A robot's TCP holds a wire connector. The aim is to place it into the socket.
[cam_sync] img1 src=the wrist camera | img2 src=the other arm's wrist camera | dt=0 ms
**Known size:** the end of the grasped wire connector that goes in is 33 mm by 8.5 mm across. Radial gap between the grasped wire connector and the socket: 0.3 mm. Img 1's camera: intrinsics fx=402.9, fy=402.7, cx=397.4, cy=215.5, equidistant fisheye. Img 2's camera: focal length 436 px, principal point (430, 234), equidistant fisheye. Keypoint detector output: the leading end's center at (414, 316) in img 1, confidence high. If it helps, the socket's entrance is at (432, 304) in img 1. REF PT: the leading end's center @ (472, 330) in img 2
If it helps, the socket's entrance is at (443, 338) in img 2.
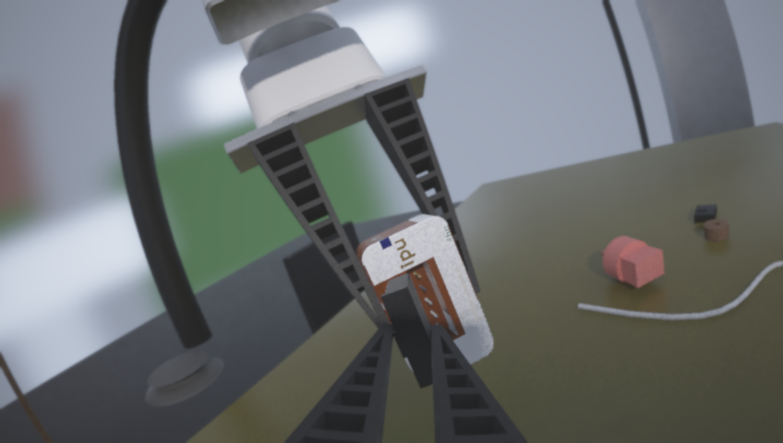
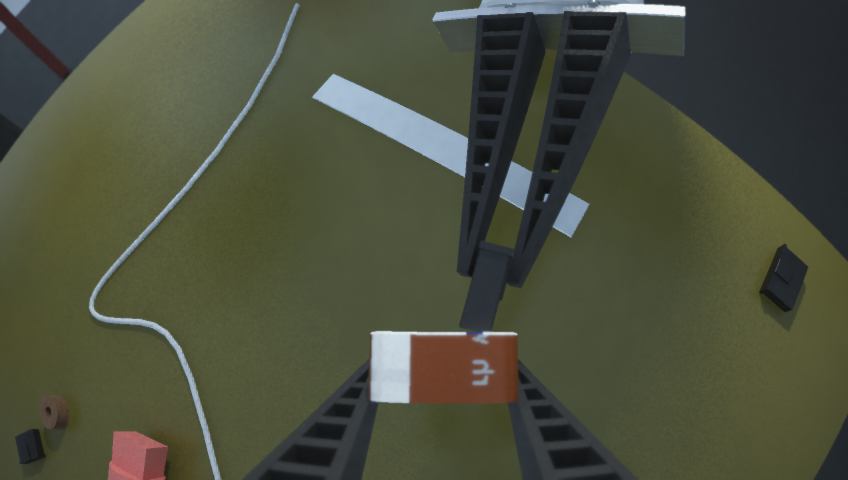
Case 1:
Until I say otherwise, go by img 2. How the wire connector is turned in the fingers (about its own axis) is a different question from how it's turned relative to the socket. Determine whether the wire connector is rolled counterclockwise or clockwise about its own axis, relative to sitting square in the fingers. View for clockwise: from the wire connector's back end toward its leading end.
Counterclockwise
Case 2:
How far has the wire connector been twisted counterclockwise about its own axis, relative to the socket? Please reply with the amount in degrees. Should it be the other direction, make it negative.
-2
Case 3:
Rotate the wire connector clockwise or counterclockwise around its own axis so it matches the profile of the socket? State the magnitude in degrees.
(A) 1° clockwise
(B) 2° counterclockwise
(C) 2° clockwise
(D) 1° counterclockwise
B
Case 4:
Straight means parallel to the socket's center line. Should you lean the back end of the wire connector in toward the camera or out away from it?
away
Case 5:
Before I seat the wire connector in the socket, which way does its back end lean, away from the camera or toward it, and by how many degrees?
Toward the camera, by 4 degrees.
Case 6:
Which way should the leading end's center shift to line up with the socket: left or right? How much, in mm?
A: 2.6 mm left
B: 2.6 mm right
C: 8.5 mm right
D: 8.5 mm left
D
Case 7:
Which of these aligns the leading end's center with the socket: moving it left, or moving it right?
Left
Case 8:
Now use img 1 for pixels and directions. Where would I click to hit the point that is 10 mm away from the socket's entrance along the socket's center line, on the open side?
(441, 311)
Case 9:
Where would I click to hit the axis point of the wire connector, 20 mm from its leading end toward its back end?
(414, 336)
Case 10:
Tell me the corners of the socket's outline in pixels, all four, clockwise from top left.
(405, 271), (426, 260), (458, 335), (438, 346)
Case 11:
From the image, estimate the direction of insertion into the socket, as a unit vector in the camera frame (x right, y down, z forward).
[-0.23, -0.05, 0.97]
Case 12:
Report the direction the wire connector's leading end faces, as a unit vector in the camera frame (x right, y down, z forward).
[0.04, -0.08, 1.00]
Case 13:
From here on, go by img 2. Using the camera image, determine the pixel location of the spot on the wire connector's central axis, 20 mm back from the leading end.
(490, 266)
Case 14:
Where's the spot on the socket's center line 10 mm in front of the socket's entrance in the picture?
(444, 304)
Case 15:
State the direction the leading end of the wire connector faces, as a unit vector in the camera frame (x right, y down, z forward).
[-0.27, 0.95, -0.19]
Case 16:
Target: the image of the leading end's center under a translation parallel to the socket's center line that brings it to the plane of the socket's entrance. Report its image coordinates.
(472, 338)
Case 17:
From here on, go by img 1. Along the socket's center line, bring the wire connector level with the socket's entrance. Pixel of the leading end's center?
(413, 314)
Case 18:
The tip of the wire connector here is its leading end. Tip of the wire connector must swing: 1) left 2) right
1
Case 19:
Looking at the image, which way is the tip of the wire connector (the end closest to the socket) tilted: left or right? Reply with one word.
right
